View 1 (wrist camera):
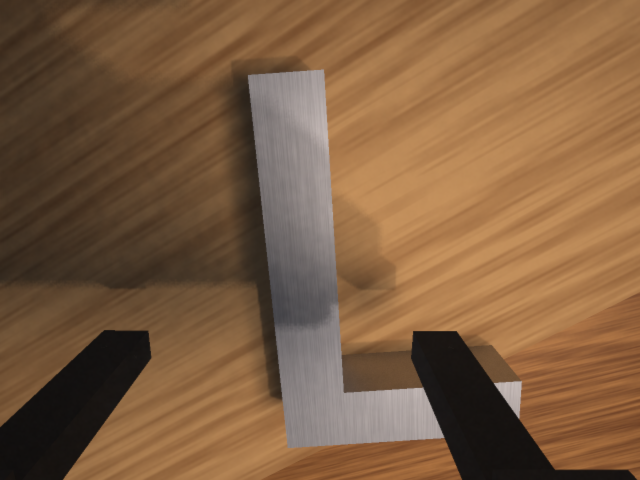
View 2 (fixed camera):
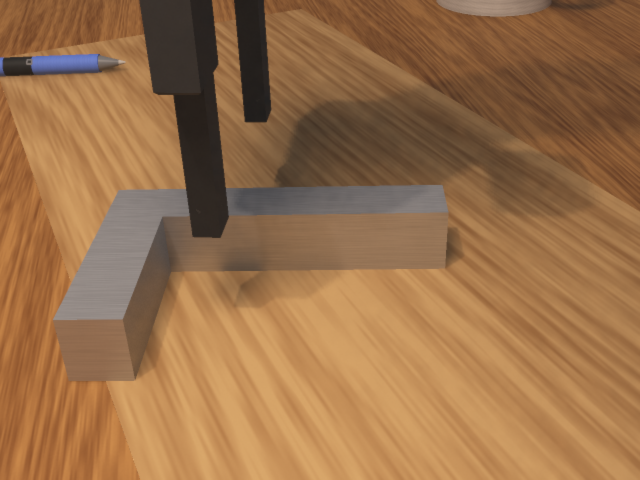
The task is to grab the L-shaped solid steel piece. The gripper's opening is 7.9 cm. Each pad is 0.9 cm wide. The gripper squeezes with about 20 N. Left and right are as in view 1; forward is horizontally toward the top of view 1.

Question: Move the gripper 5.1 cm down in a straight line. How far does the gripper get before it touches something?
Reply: About 3.7 cm
